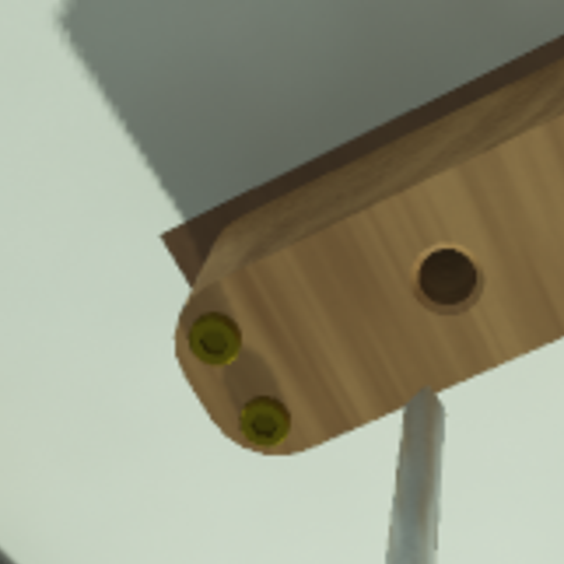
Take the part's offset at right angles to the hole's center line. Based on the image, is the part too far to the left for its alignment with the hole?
Yes
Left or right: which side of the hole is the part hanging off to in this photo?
left
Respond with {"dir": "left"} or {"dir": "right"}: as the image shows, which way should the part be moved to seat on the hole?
{"dir": "right"}
